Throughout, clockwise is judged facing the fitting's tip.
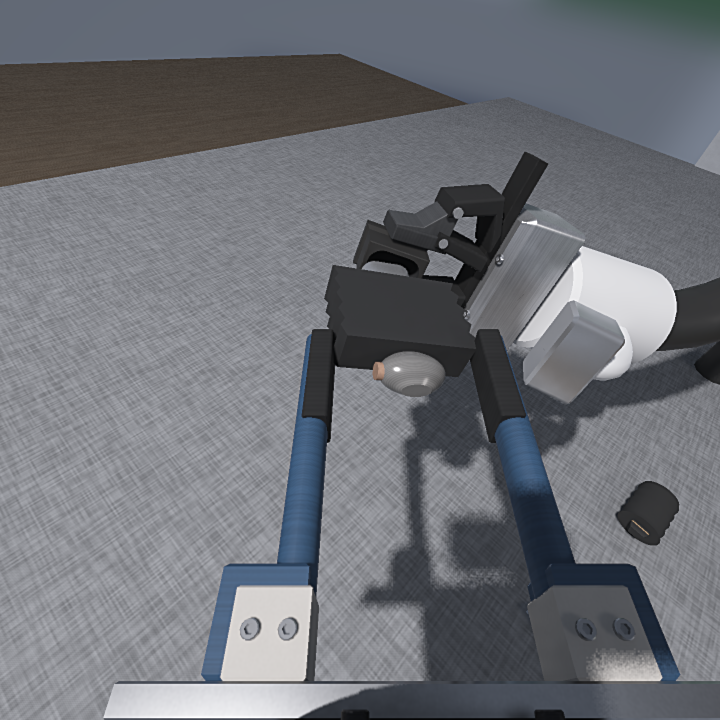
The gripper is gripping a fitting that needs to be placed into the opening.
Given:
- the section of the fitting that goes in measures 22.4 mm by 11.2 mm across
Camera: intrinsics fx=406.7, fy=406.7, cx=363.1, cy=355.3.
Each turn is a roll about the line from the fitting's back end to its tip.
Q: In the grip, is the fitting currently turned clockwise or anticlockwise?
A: Anticlockwise
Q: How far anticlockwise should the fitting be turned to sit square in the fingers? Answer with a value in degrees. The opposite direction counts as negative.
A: -15
